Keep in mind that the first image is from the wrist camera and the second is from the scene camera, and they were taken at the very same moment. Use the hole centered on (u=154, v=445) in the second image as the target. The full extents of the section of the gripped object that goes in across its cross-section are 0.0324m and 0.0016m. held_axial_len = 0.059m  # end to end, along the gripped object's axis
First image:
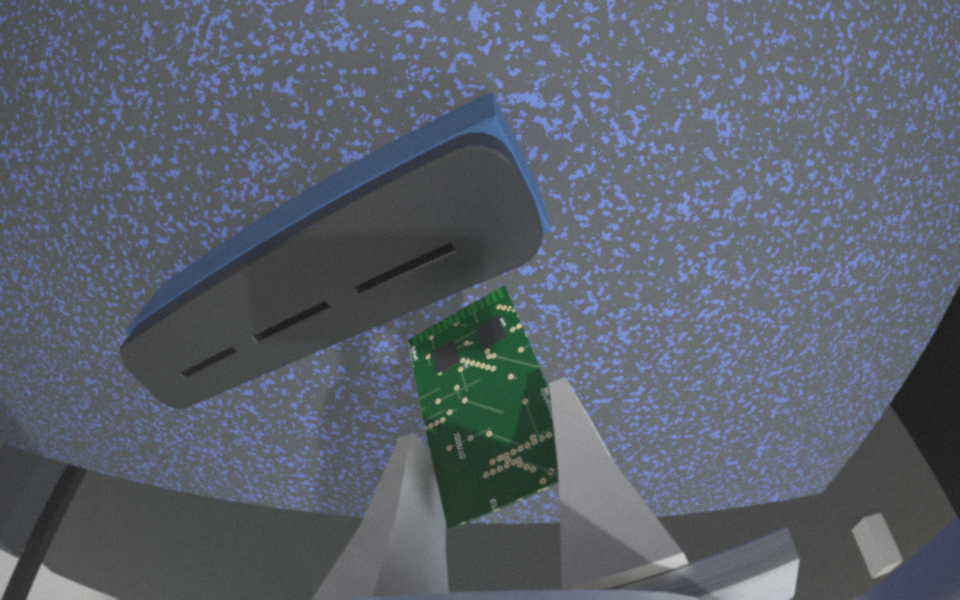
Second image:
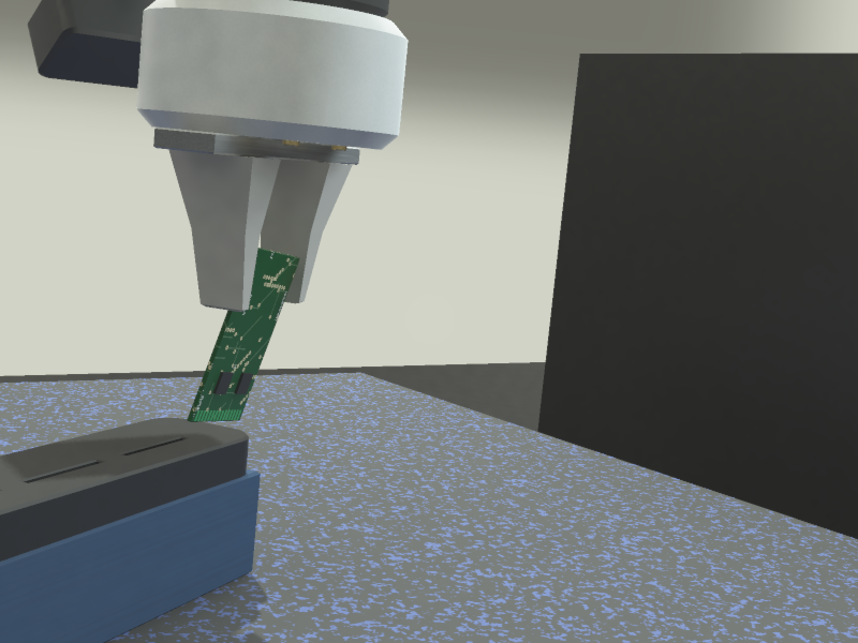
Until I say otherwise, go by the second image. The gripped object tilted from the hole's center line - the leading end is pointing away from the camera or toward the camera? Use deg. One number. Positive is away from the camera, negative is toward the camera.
0
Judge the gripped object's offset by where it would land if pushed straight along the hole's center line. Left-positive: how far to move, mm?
18.2 mm
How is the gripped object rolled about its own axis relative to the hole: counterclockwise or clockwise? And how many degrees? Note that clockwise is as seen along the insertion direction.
Counterclockwise, 2 degrees
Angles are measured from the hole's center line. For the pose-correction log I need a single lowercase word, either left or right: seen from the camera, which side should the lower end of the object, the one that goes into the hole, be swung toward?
right
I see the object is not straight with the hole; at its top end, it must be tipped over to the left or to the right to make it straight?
It must be tipped to the left.
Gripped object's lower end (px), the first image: x=456, y=314
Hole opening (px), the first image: x=402, y=270
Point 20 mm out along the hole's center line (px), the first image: x=392, y=311
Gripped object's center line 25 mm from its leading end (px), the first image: x=476, y=382
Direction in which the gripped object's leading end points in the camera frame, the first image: [-0.24, -0.66, 0.71]
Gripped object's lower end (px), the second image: x=214, y=420
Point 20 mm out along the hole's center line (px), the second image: x=159, y=384
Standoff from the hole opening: 9.3 mm
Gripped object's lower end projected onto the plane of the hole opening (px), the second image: x=211, y=448
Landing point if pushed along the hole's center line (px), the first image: x=457, y=295
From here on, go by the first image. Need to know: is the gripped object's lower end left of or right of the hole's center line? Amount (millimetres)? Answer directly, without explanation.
Right, 17.2 mm
